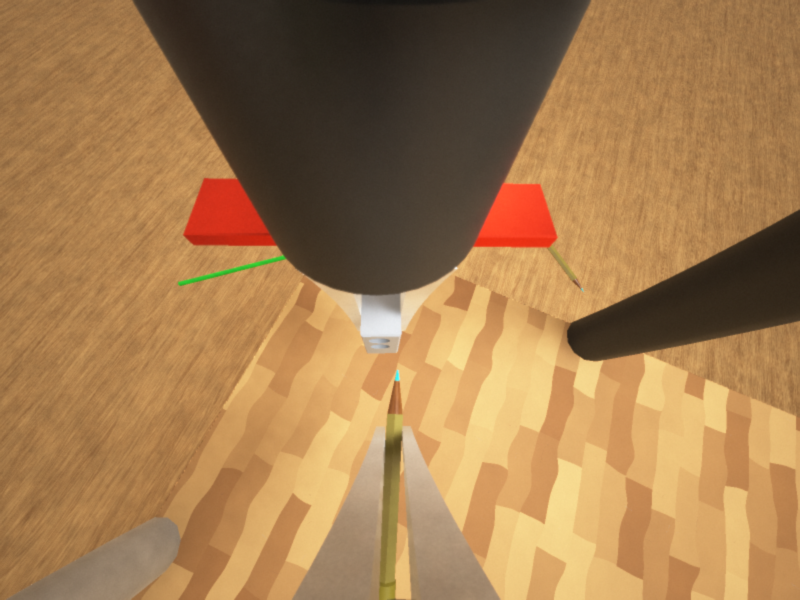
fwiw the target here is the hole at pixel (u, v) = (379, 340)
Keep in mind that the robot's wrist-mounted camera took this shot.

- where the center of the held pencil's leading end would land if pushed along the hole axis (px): [396, 338]
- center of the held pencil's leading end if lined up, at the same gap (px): [379, 371]
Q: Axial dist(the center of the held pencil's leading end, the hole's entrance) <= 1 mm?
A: no
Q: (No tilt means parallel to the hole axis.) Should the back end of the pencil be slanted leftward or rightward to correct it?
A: It should be slanted rightward.
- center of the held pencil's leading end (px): [397, 370]
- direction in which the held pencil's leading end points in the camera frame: [0.06, -0.93, 0.37]
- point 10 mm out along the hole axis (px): [379, 358]
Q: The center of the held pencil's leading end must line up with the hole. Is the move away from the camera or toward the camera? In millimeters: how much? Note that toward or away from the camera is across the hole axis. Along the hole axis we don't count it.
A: Hard to tell from this view: somewhere between 2.0 mm away and 13.0 mm away. A closer look or another angle would help.
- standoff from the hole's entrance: 17.3 mm
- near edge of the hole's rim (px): [379, 338]
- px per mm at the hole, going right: 1.7
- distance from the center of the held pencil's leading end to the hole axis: 10.8 mm
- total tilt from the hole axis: 5°
